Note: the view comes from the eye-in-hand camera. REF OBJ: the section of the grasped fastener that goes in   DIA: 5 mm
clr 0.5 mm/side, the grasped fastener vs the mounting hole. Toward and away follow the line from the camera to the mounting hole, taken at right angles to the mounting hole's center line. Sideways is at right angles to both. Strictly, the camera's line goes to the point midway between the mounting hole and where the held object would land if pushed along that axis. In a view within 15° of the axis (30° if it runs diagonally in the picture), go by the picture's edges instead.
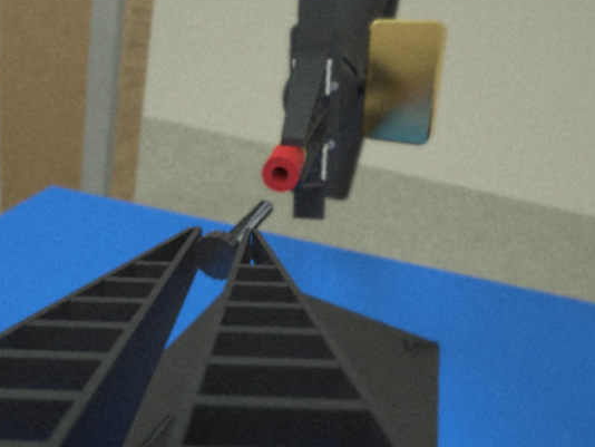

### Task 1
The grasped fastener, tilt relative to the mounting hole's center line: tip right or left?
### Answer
right
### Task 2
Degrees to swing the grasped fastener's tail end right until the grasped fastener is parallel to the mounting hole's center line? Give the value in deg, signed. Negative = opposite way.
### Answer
9
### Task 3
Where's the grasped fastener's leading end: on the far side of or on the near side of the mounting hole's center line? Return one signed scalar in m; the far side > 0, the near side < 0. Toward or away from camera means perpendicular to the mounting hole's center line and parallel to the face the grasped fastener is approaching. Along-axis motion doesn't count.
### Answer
0.004
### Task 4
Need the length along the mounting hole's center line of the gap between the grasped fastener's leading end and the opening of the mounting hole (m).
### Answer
0.020 m
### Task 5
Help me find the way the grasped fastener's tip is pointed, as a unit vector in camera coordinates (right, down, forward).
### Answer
[0.29, -0.34, 0.89]
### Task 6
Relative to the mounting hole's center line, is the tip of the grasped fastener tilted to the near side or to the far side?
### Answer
near side
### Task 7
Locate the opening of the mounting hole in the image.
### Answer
[279, 174]
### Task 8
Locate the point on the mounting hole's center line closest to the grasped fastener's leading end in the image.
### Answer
[270, 194]
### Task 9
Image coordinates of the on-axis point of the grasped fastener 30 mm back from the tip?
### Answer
[223, 250]
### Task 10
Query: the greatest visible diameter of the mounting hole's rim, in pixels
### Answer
17 px
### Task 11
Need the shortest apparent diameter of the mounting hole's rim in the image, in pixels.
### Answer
16 px
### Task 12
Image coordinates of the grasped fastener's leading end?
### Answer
[265, 207]
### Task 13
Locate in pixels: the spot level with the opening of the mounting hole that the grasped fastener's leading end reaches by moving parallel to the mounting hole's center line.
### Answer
[276, 185]
